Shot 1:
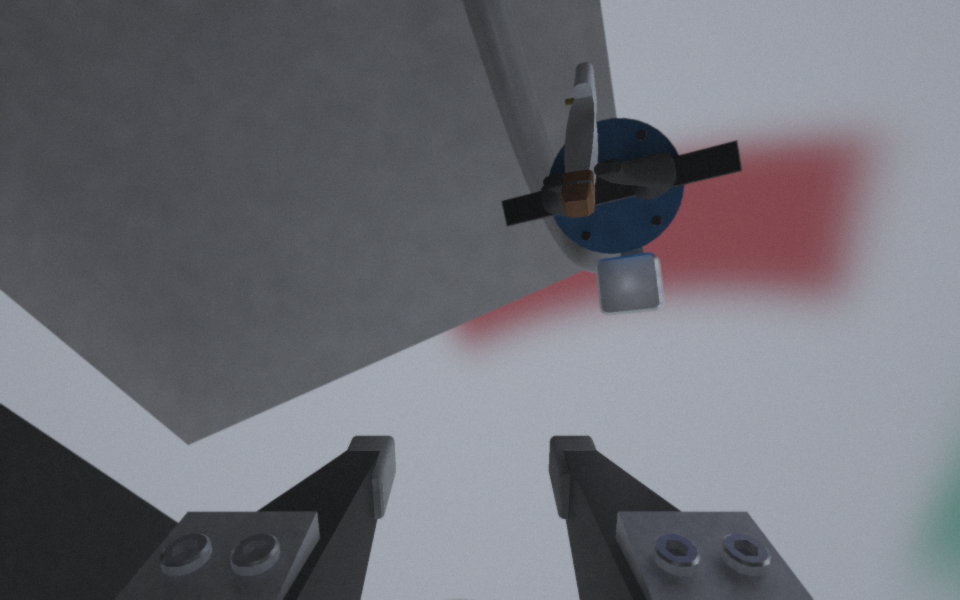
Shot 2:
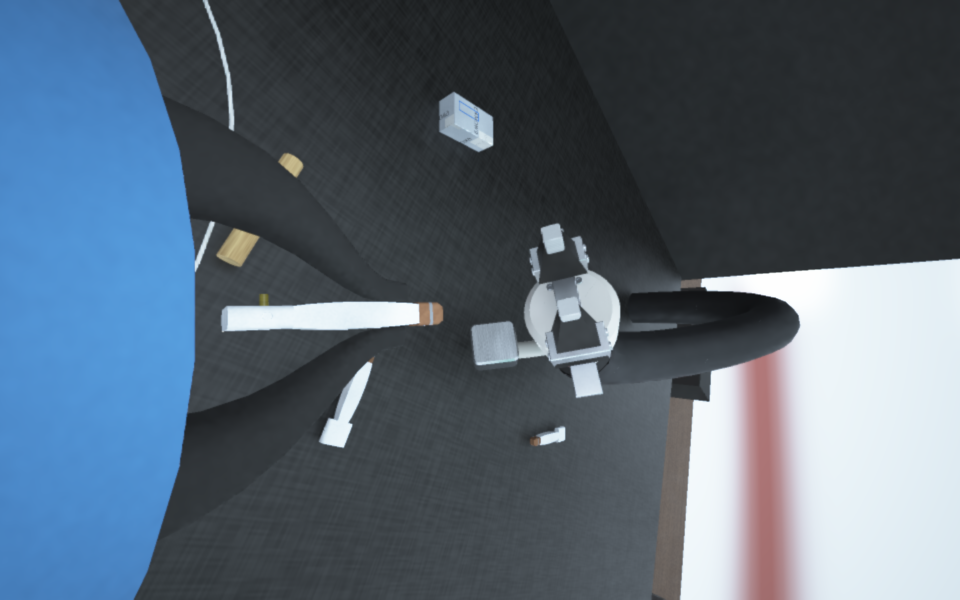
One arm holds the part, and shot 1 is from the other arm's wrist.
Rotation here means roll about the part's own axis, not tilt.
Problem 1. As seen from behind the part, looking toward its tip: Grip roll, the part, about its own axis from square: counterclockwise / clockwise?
counterclockwise
